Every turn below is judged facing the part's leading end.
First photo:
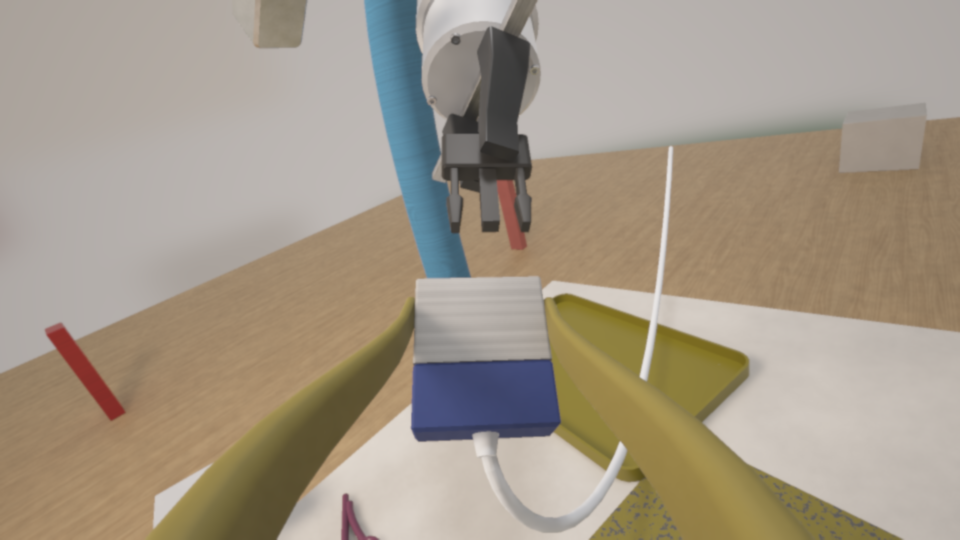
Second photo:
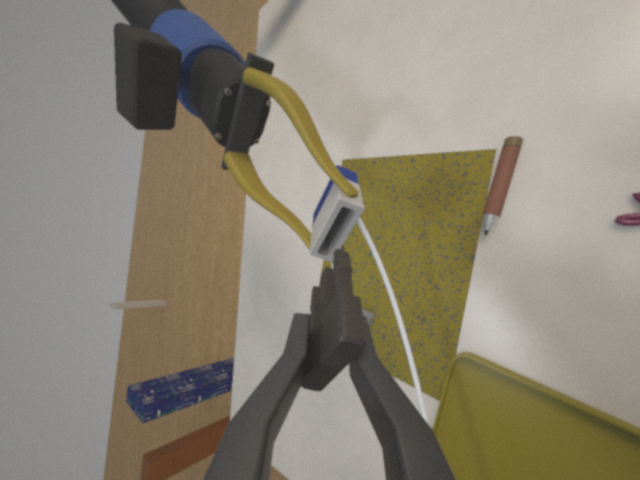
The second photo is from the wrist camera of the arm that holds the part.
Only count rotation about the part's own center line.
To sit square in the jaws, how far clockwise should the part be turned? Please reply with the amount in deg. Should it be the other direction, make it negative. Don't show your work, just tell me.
21.0
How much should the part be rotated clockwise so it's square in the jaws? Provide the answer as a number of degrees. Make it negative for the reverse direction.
21.0
